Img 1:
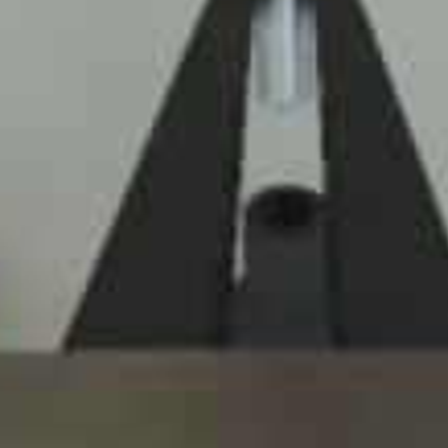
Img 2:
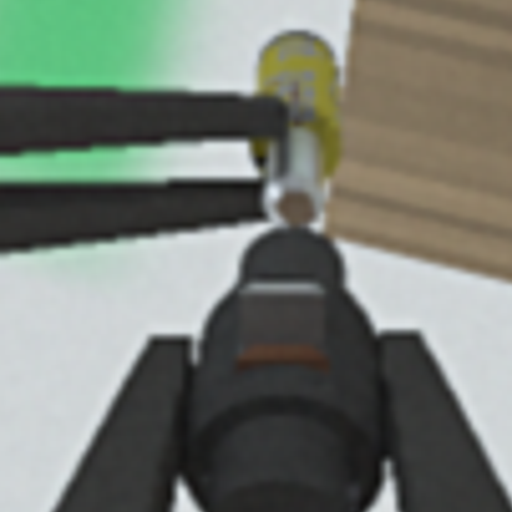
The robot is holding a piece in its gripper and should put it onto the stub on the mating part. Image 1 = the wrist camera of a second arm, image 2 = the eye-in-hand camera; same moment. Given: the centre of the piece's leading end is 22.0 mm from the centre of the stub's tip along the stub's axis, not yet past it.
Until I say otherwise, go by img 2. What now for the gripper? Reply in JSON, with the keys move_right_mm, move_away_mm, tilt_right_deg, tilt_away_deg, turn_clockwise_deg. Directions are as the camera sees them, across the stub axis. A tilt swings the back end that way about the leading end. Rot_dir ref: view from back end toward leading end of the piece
{"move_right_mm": 0.2, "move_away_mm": 0.0, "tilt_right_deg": 1, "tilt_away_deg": 0, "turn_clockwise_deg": 0}
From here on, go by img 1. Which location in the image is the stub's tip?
[285, 100]
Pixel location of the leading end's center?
[287, 210]
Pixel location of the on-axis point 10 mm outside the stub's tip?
[286, 151]
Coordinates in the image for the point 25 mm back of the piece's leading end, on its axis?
[288, 325]
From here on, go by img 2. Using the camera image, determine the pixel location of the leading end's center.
[292, 272]
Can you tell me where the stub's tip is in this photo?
[294, 206]
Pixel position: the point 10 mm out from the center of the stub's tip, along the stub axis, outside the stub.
[294, 234]
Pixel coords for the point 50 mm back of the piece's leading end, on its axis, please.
[281, 493]
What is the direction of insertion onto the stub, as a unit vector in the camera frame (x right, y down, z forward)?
[0.02, -0.42, 0.91]
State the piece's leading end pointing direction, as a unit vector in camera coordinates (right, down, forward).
[0.03, -0.43, 0.90]
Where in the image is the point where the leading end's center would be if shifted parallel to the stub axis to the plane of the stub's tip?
[293, 207]
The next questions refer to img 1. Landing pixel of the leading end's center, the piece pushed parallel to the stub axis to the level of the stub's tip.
[285, 101]
